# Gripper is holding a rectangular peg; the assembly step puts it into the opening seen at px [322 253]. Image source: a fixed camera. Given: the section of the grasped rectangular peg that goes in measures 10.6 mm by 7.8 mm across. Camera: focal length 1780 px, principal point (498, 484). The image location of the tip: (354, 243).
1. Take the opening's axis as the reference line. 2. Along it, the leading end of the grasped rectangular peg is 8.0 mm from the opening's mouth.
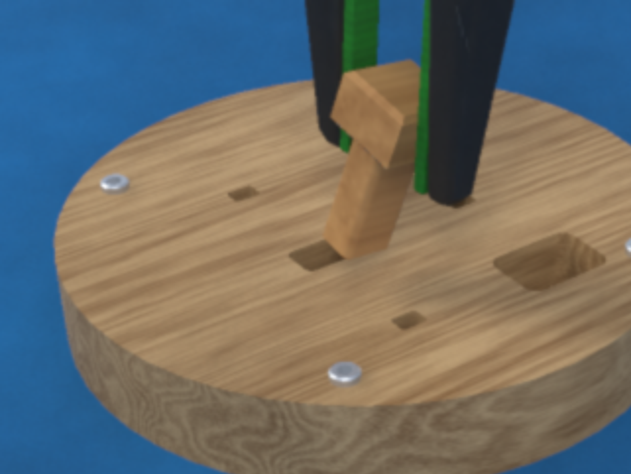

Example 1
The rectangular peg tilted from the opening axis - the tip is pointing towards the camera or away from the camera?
Away

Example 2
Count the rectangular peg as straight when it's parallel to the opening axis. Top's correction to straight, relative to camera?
5.2° away from the camera.

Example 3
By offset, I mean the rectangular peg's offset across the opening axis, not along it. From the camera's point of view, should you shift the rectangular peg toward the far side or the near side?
The far side

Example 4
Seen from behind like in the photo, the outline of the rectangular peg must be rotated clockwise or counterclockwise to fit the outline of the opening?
clockwise

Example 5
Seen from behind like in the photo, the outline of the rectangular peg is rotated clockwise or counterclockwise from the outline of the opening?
counterclockwise

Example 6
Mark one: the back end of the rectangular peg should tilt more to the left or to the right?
left

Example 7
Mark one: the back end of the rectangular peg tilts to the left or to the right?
right
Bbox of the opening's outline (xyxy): [285, 235, 359, 273]
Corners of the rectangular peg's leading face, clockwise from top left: (323, 238), (362, 227), (385, 248), (346, 260)
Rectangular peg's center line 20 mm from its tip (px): (386, 150)
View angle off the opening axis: 58.1°
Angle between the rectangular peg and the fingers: 15.6°
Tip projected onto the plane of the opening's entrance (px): (356, 281)
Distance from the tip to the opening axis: 11.4 mm
